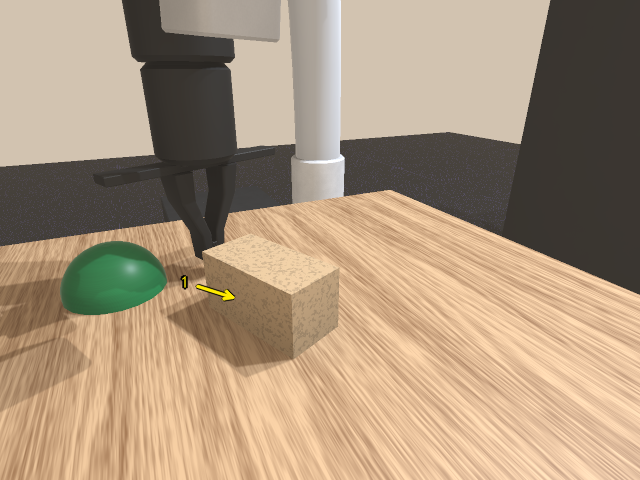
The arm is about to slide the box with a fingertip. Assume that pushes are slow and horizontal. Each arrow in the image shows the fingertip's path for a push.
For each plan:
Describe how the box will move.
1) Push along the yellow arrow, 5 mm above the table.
It slides along with almost no turn.
